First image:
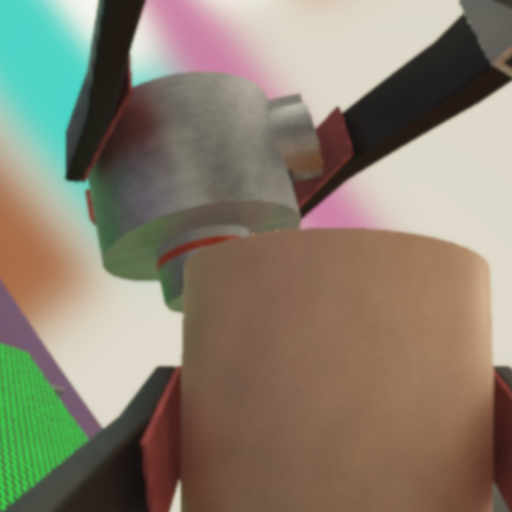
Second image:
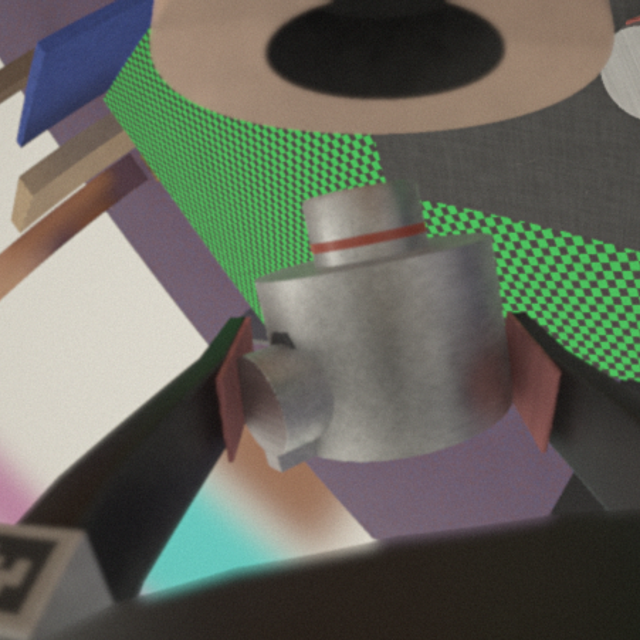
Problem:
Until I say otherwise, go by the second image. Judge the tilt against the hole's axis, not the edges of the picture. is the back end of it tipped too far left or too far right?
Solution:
right
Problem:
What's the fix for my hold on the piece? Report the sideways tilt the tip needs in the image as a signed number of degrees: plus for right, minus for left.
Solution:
10°
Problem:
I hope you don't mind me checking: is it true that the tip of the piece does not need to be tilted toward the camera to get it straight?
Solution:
Yes
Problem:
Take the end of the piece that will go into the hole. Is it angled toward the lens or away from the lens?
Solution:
Toward the lens
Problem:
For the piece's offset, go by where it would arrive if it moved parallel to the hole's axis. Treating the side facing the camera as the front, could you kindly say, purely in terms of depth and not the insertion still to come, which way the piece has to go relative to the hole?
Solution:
Toward the front
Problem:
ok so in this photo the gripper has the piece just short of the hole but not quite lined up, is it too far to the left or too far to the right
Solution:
too far to the left
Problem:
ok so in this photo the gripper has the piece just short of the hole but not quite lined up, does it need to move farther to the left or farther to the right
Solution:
farther to the right
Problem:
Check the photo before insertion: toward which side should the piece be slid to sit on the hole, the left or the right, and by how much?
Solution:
The right, 5 mm
